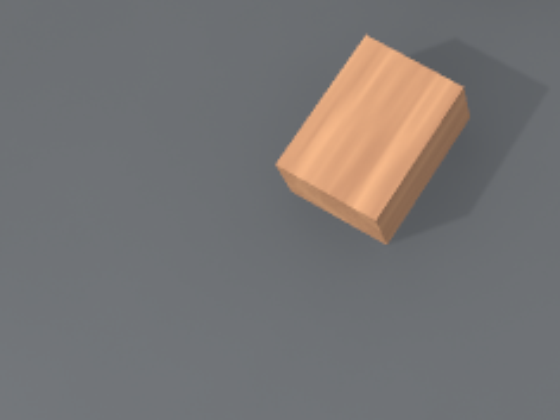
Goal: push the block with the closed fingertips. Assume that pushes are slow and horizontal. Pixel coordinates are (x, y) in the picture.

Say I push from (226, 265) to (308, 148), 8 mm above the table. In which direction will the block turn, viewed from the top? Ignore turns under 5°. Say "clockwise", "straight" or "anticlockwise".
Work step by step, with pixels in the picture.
In the picture, it goes mostly up.
The center of mass is at (376, 140).
The push's line passes left of the center of mass.
Pushing up, left of the center of mass, turns it clockwise.
Answer: clockwise
